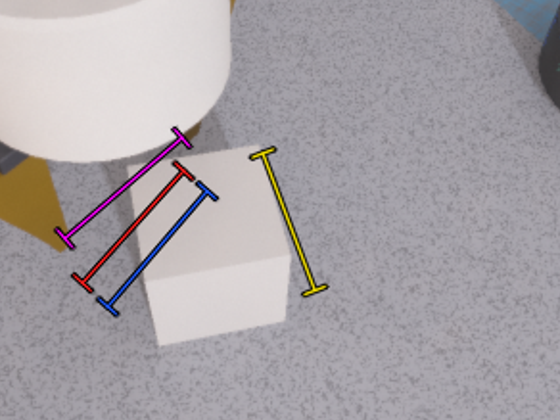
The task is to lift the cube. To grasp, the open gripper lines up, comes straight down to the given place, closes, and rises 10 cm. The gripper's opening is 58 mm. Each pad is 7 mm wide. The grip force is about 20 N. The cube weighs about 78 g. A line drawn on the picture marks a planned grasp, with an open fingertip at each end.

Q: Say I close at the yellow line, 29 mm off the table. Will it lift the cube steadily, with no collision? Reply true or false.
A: false
